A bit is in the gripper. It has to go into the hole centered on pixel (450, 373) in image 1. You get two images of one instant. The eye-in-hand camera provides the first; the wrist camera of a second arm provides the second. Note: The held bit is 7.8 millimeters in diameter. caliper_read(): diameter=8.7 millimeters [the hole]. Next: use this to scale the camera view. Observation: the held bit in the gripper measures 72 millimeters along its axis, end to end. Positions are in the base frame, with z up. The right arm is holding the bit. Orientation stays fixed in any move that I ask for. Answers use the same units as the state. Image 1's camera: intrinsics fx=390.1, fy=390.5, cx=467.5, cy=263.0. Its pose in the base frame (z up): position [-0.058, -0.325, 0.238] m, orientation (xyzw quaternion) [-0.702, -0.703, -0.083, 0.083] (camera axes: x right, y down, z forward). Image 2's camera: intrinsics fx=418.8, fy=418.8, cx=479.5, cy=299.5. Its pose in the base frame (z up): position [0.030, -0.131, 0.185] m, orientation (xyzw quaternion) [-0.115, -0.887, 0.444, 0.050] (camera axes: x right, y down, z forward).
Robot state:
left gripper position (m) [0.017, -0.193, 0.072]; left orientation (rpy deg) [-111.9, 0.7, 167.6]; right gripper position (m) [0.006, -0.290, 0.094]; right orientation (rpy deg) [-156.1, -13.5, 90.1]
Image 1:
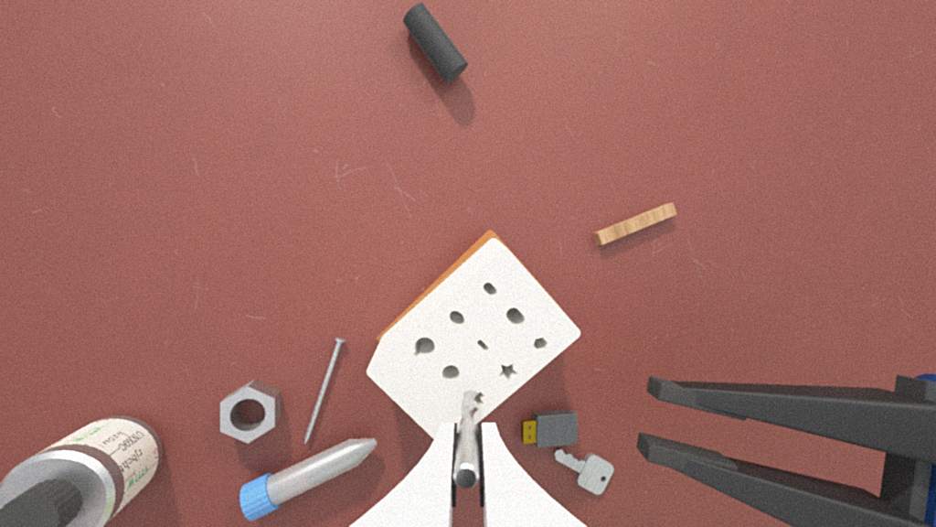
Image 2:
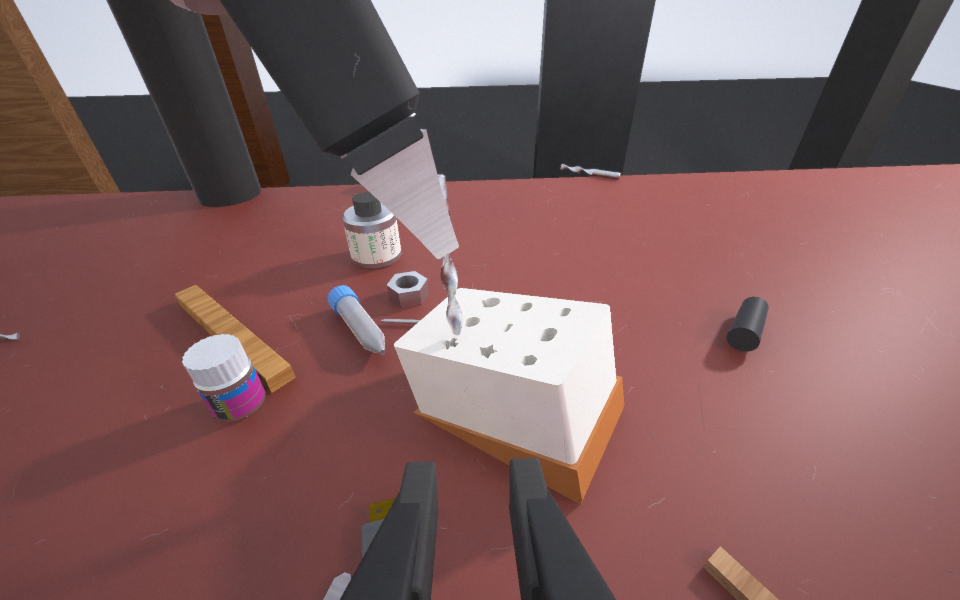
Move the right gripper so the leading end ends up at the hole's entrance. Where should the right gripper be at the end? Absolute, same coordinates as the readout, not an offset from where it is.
[-0.004, -0.299, 0.091]
